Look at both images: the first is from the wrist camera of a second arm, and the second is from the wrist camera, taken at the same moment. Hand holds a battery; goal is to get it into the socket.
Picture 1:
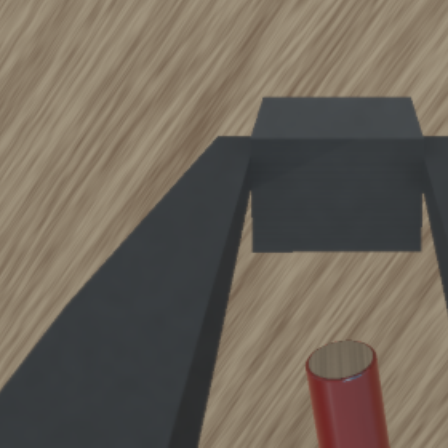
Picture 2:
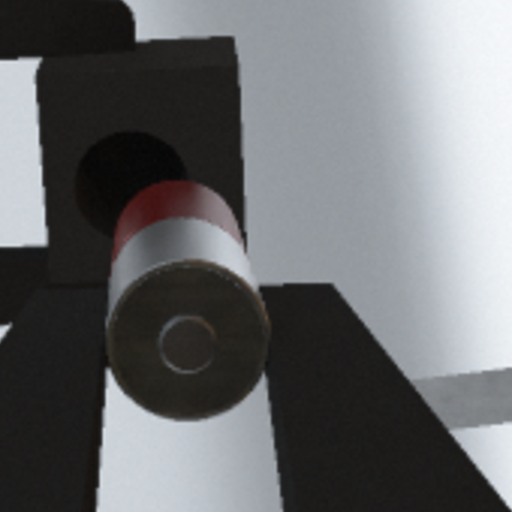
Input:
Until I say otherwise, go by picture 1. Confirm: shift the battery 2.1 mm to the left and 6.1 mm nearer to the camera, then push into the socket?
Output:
No. Tilt the battery's back end 8 deg to the left, pivoting on its tip. Then make that move, and slide it straight in.

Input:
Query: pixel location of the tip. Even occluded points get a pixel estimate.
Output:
(340, 359)

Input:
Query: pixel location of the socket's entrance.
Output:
(329, 224)

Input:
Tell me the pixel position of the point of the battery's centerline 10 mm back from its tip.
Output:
(347, 402)

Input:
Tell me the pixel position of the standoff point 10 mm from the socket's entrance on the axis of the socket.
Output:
(329, 275)

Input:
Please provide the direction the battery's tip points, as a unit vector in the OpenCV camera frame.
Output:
[-0.13, -0.96, -0.24]

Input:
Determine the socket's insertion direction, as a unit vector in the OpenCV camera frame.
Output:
[0.00, -0.98, -0.22]

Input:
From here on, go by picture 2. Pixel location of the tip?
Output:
(177, 241)

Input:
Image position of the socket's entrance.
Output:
(131, 186)

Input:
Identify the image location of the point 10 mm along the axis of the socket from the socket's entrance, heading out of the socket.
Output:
(129, 208)

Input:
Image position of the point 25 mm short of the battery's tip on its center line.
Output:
(181, 284)

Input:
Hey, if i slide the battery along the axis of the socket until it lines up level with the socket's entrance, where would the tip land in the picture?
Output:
(176, 169)

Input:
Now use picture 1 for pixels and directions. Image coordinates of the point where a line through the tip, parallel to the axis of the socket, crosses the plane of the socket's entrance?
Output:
(341, 212)
